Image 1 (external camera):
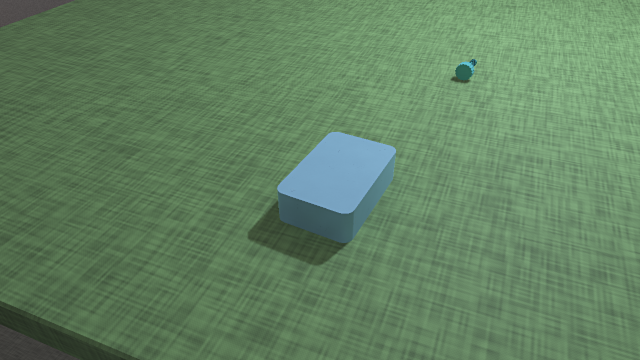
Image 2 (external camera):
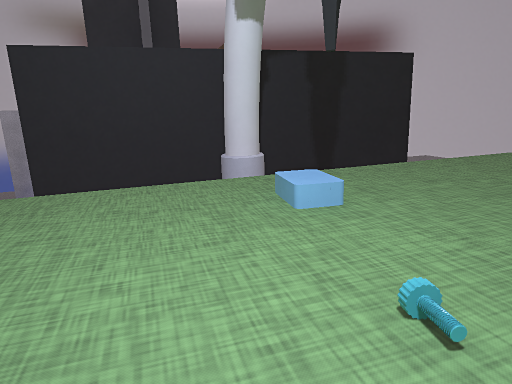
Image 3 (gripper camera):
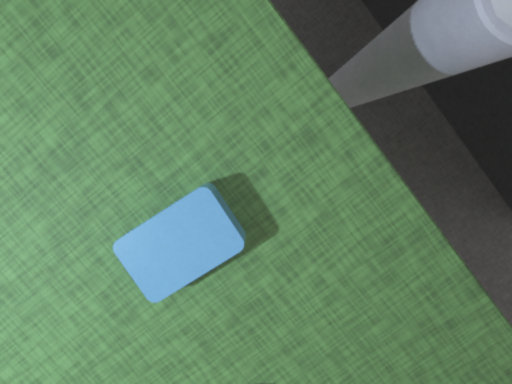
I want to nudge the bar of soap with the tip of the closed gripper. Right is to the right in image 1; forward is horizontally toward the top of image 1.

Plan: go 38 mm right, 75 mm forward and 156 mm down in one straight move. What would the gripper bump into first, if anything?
Nothing
